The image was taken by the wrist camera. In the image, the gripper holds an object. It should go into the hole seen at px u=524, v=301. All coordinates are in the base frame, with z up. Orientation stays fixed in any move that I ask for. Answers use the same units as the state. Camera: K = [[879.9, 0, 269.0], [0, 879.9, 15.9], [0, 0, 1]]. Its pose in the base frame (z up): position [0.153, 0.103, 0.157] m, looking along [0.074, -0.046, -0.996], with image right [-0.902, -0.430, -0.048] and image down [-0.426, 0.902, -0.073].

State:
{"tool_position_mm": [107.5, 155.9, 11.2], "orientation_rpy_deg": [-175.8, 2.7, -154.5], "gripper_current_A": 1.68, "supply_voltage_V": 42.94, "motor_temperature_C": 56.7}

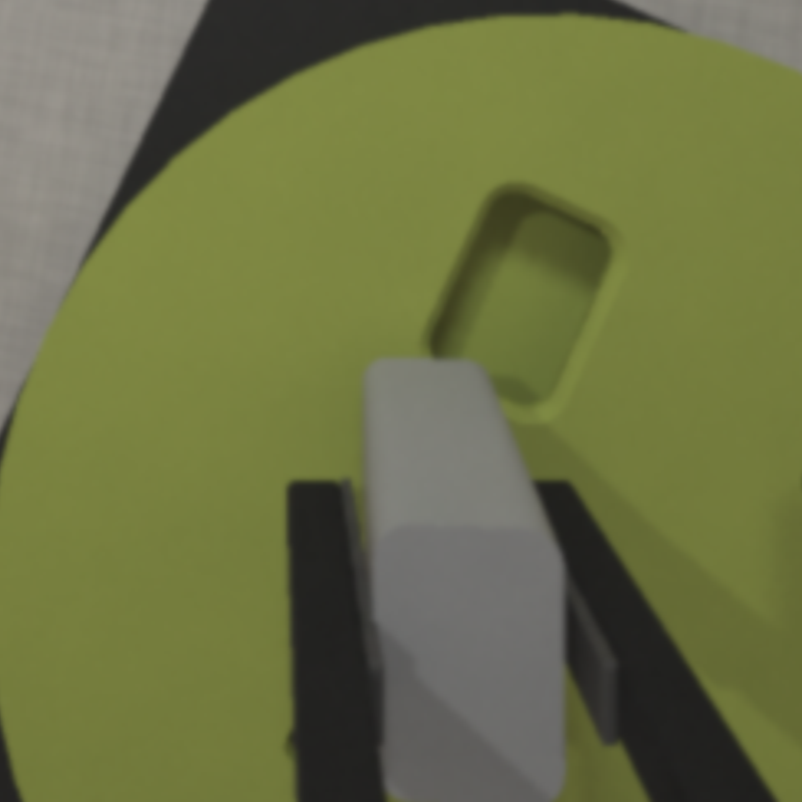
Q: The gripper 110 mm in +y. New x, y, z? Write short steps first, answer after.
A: Now at [107.5, 155.9, 11.2]
Move by [0.0, 110.0, 0.0]
x: 107.5 + 0.0 = 107.5
y: 155.9 + 110.0 = 265.9
z: 11.2 + 0.0 = 11.2
So: [107.5, 265.9, 11.2]
